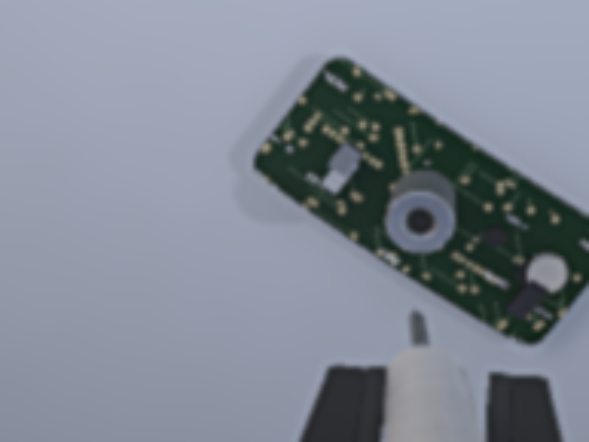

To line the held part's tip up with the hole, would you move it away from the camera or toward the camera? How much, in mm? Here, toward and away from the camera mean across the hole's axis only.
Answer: toward, 2.0 mm
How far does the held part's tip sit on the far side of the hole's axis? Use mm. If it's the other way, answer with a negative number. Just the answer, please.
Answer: 2.0
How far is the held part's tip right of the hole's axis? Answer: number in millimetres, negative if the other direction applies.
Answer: 1.0
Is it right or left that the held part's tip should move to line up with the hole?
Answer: left
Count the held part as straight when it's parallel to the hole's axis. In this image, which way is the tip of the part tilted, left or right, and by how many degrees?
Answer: Left, 6 degrees
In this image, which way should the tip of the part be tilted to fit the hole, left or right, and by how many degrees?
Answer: Right, 6 degrees
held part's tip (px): (414, 310)
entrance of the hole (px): (419, 222)
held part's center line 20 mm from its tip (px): (423, 370)
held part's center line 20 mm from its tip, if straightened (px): (406, 368)
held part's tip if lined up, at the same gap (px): (408, 296)
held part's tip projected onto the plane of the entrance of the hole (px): (424, 234)
